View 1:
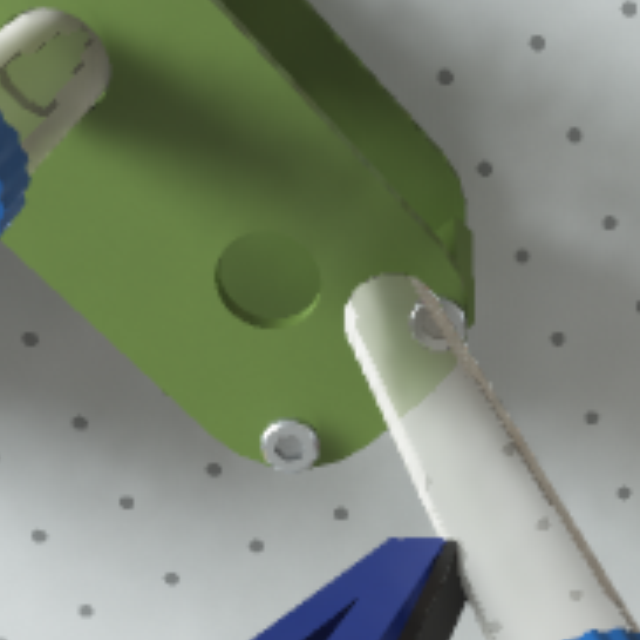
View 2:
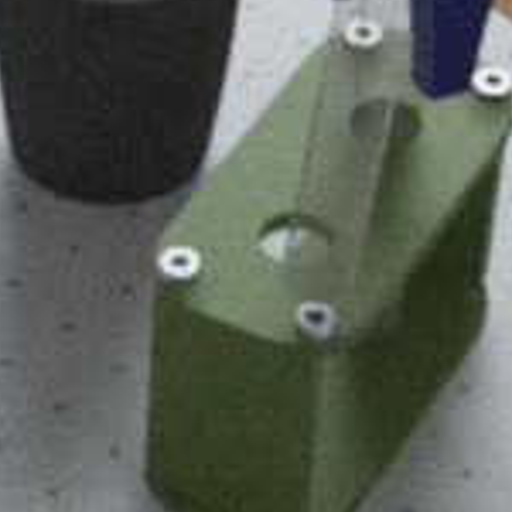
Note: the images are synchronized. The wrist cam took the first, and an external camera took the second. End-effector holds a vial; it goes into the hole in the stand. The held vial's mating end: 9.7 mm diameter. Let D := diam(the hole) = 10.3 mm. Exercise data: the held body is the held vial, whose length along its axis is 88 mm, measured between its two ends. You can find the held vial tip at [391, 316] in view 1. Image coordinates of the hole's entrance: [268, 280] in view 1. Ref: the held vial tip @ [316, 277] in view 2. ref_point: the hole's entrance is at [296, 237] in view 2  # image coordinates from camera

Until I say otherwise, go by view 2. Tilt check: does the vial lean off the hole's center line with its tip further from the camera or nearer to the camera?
further

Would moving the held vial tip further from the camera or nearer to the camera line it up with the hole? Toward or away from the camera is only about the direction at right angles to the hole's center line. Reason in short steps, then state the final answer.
View 2: tip at [316, 277], hole at [296, 237]
View 1: tip at [391, 316], hole at [268, 280]
Let g be the gap along the axis, d the offset away from view 2's camera, and s the offset to the right in view 2
s ≈ 3.2 mm
In view 2 it looks -5.2 mm out along the axis: 0.73 g + 0.69 d = -5.2
In view 1 it looks 12.3 mm across the axis (right is positive): -1.0 d + 0.09 s = 12.3
Solving: g = 4.2 mm, d = -12.0 mm
Answer: further

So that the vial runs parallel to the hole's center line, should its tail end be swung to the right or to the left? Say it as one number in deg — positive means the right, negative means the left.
-4

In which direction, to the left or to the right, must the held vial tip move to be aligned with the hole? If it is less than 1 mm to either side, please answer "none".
left
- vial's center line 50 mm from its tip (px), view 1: [501, 522]
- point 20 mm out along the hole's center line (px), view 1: [247, 345]
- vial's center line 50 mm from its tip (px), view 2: [367, 48]
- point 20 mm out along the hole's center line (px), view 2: [306, 129]
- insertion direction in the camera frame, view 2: [0.02, 0.70, 0.71]
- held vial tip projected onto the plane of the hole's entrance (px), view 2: [314, 300]
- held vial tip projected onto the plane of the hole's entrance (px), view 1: [392, 303]

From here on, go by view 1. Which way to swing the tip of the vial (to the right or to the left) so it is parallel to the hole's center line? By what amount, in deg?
right, 11 degrees
